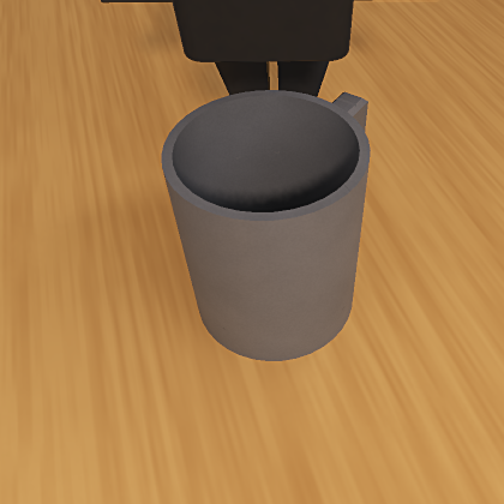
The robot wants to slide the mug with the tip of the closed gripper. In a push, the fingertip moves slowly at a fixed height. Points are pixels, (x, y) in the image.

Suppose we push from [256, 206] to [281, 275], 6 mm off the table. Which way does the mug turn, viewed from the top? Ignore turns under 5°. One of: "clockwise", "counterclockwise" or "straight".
straight

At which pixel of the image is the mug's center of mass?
[281, 231]
